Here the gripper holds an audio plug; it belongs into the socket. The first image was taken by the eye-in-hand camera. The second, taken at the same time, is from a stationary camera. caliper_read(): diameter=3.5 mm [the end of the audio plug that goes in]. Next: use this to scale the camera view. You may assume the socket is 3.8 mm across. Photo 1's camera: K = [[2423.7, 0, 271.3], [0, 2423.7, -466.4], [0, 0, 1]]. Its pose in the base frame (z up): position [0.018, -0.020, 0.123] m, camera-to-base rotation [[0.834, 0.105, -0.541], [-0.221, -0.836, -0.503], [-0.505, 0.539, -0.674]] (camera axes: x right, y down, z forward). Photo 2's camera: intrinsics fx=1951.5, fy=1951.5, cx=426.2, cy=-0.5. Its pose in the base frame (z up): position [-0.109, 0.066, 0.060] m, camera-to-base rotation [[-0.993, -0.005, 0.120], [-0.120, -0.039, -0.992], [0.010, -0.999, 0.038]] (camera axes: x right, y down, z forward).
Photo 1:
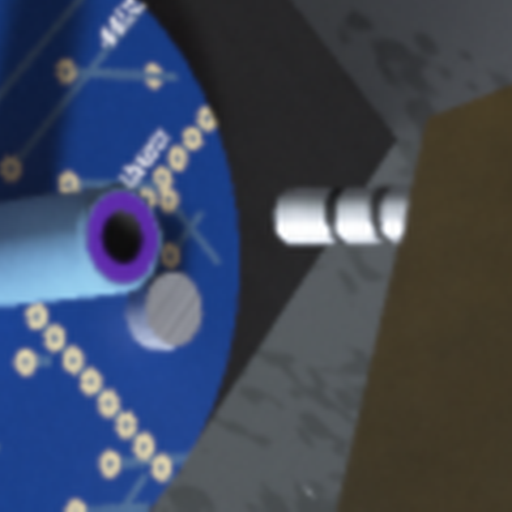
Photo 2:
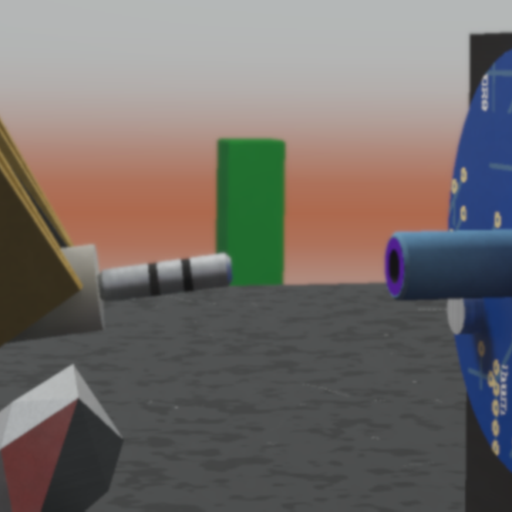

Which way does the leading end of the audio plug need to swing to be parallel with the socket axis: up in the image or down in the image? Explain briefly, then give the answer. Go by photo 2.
Leading end at (231, 269)
10 mm back along its center line: (137, 281)
If it were straight, that would be at (138, 271)
The difference has a component of 10.3 px down in the image
At about 9.59 px/mm, that's 10.3 / 9.59 = 1.1 mm
Its back end leans asin(1.1 / 10) = 6° that way, so its leading end points up in the image
=> Down

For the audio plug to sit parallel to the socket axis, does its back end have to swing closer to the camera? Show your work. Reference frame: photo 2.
If it were straight, the audio plug would be seen about 75° from end-on
It's seen about 89° from end-on
Its back end leans 89 - 75 = 14° farther from the camera, so its leading end points closer to the camera
=> Yes

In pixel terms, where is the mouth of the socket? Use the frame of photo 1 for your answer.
(122, 237)

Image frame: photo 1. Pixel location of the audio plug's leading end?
(286, 216)

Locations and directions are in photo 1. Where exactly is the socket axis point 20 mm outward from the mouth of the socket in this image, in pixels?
(303, 212)

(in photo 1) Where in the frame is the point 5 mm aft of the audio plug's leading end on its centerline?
(348, 215)

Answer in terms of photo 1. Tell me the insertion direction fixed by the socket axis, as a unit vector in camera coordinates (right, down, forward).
[-0.64, 0.29, 0.71]

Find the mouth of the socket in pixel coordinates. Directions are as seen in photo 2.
(394, 266)

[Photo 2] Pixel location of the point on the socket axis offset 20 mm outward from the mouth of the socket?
(216, 271)

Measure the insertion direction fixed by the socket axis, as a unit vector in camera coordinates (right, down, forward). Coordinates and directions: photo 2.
[0.94, 0.02, 0.35]

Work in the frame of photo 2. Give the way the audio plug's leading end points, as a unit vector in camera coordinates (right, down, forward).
[0.98, -0.12, 0.13]

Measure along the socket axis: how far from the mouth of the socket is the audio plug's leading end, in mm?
18.4 mm

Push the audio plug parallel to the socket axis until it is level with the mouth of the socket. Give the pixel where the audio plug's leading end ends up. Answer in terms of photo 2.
(394, 264)

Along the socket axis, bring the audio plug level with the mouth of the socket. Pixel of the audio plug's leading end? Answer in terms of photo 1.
(121, 238)

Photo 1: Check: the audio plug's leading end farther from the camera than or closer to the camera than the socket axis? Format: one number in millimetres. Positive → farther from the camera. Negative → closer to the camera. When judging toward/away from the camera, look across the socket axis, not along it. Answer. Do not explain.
-0.1
